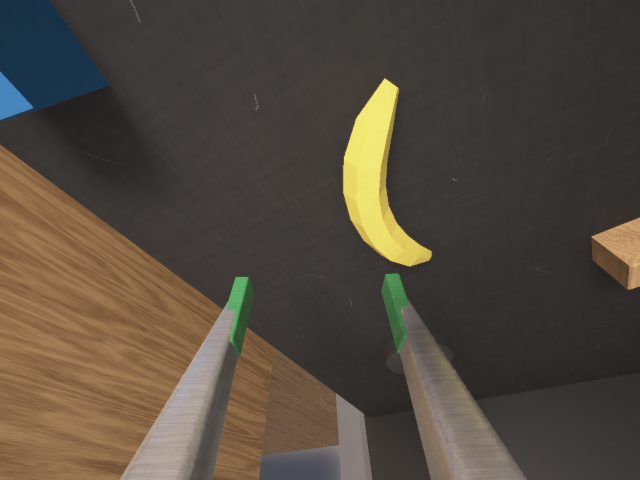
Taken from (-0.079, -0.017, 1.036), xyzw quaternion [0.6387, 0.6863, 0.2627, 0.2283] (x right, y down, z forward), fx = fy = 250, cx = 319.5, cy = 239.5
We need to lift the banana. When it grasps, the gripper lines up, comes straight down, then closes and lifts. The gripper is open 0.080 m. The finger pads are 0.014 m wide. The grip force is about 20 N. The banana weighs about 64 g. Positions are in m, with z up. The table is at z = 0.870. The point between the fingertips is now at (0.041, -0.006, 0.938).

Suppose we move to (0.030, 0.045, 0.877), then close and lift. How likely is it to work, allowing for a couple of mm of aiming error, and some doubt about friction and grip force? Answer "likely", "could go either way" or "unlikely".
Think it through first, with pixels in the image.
Open fingertips: (332, 217) and (434, 215)
Their height above the table: 0.007 m
Way in: clear.
The fingers overlap it by 0.018 m from their tips.
Width at the pads: 0.042 m
Once gripped, the pads press on it about 5° from head-on.
Weight: about 64 g
Center of mass: (380, 208), 0.011 m horizontally from the middle of where it's gripped
The pads can hold that.
Answer: likely

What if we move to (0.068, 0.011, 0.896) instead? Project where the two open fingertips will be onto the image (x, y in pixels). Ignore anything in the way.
(286, 267) and (385, 265)

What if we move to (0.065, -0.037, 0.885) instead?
(229, 252) and (326, 250)

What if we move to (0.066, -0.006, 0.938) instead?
(255, 309) and (374, 306)

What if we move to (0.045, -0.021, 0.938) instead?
(229, 289) and (359, 286)

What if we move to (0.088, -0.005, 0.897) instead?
(268, 283) and (361, 281)

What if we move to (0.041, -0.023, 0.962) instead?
(212, 321) and (363, 317)

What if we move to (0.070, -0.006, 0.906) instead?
(263, 277) and (365, 275)

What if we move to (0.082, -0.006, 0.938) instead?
(257, 322) and (369, 319)
